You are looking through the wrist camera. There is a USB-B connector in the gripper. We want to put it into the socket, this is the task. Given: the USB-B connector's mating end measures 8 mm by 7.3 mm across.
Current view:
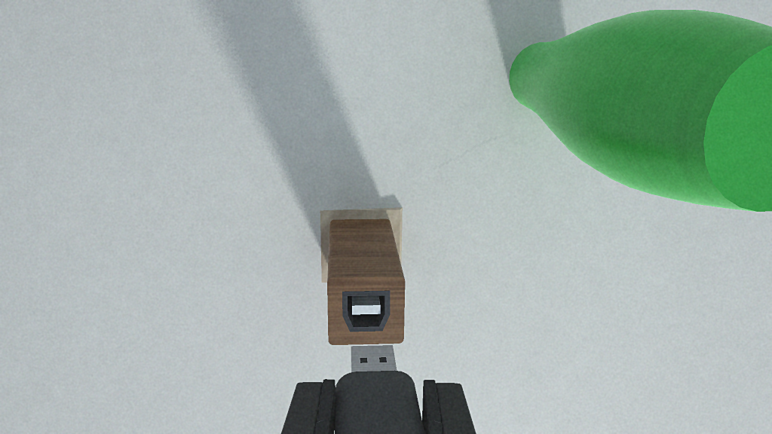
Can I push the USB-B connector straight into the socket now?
Yes. It's lined up and straight, so guide it straight in.

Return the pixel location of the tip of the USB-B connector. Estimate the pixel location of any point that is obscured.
[371, 361]

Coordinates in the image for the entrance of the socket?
[366, 311]

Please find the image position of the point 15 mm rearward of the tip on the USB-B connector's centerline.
[376, 407]

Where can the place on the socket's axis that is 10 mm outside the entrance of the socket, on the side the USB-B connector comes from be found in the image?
[368, 332]

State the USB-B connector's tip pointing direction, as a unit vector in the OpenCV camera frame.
[-0.07, -0.30, 0.95]

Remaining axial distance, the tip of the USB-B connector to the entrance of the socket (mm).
22 mm

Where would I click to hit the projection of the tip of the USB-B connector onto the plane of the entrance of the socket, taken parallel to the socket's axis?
[367, 311]

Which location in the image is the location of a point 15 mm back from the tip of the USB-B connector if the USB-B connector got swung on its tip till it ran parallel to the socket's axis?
[376, 407]

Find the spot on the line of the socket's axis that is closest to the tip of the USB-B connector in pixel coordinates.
[370, 361]
